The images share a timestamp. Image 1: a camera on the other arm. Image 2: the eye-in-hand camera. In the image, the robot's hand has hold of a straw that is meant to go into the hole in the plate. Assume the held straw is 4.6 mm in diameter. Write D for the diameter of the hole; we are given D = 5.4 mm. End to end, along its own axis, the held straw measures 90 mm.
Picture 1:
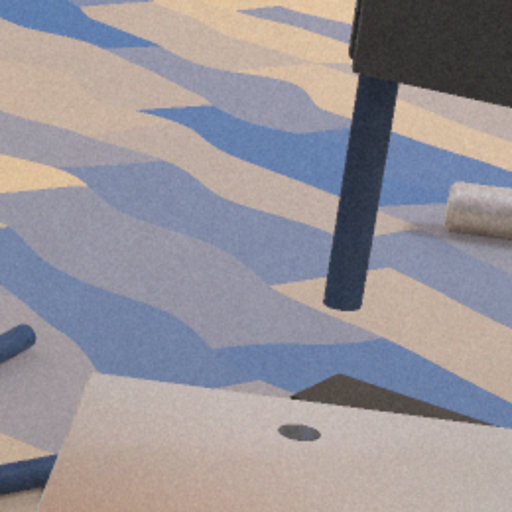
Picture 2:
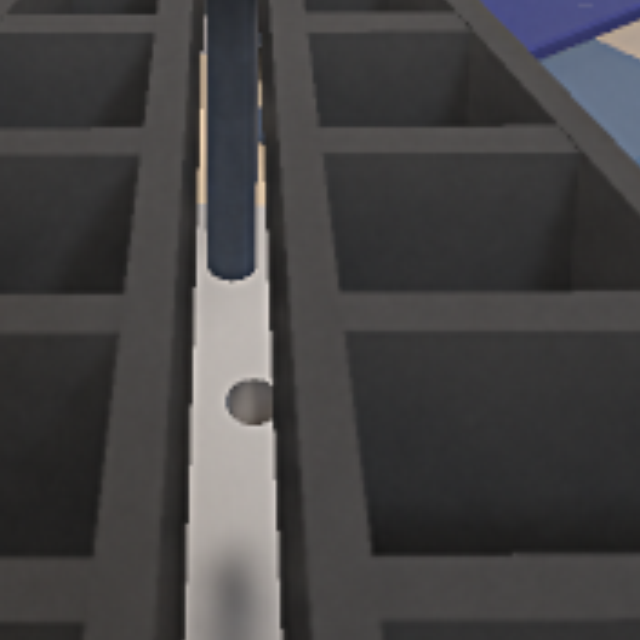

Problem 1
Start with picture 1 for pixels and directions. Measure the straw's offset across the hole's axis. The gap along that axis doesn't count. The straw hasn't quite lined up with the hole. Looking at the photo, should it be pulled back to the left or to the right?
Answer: It should be pulled back to the left.
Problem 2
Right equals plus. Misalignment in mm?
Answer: 3 mm
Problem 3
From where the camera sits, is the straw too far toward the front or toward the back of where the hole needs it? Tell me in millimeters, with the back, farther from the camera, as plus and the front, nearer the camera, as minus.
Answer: -2 mm
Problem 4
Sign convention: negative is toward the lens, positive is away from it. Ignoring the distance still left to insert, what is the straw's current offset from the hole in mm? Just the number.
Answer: -2
